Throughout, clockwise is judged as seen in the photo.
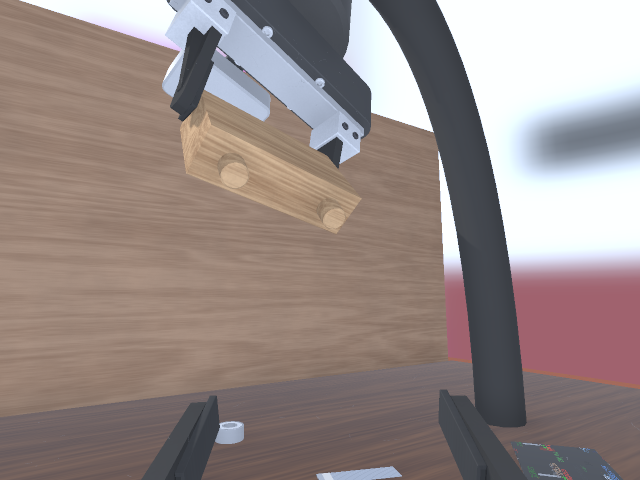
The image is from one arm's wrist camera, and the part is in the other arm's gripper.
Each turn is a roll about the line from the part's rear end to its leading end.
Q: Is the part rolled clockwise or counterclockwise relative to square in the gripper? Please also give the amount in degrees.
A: 9.8° counterclockwise
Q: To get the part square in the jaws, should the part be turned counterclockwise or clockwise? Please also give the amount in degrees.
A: 9.8° clockwise
